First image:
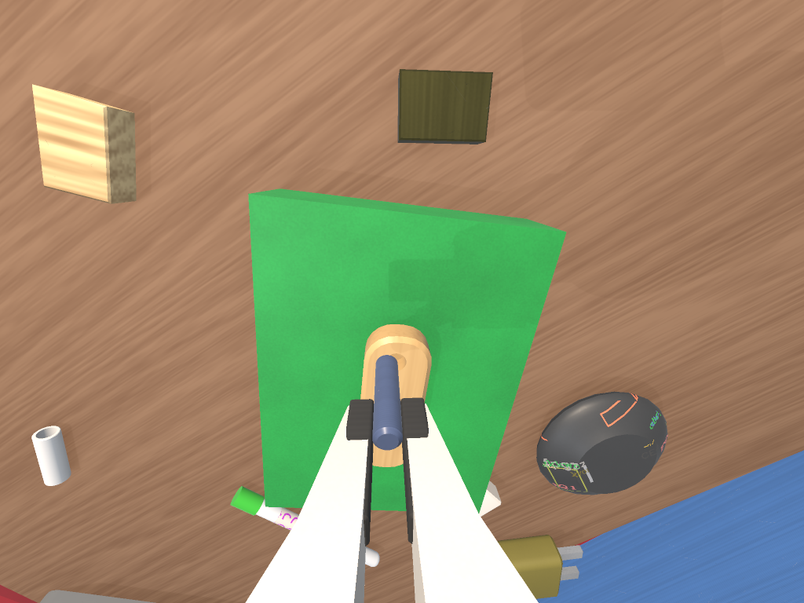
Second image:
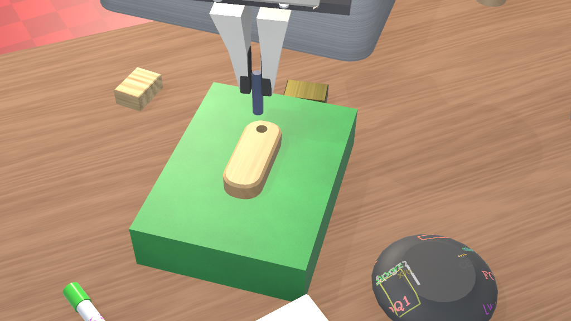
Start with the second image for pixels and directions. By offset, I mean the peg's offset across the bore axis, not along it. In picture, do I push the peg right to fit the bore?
Yes
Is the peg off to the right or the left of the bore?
It's off to the left.
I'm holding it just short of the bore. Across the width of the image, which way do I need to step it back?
To the right.
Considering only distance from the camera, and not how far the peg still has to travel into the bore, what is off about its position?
It is too far from the camera
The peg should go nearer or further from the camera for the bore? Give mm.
Nearer, 5.6 mm.
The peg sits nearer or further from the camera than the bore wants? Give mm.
Further, 5.6 mm.
